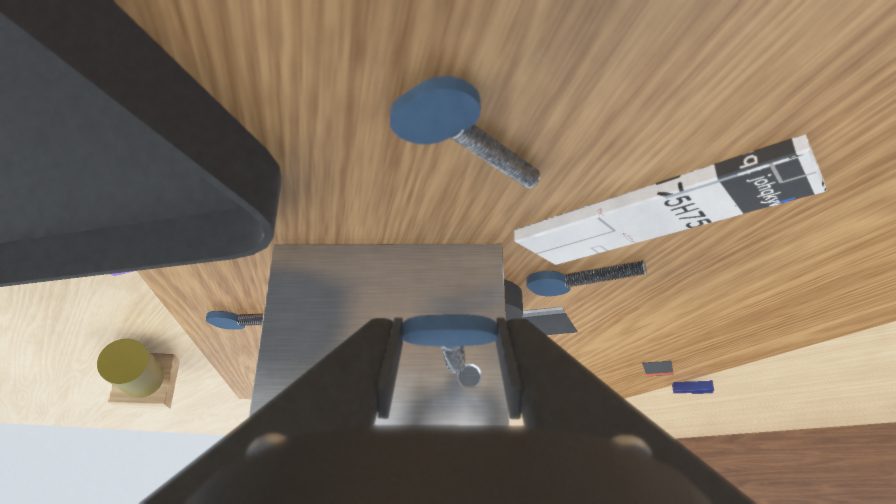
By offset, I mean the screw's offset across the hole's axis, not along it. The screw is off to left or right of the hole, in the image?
Left
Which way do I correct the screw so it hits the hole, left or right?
right
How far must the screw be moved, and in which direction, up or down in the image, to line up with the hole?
0.8 mm down
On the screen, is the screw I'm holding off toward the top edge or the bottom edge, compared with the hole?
top
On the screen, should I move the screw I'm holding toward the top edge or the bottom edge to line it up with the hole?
bottom
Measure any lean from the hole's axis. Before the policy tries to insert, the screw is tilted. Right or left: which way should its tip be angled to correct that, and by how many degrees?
Left, 2 degrees
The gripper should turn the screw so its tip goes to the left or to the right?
So the tip goes to the left.
